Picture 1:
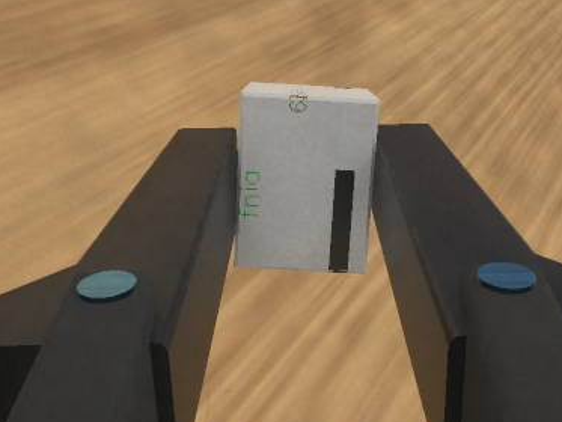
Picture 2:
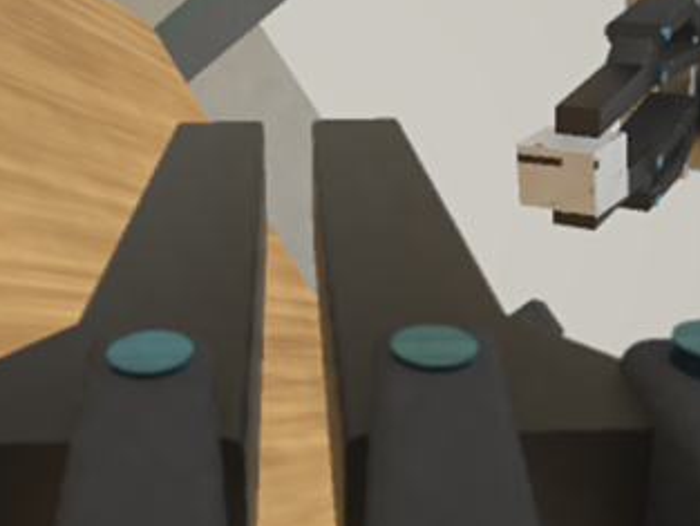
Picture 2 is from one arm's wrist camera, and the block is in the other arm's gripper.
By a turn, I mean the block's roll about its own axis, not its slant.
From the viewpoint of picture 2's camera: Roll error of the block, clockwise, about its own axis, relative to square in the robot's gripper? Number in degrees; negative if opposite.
-5

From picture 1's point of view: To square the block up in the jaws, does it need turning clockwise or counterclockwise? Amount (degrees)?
5° counterclockwise
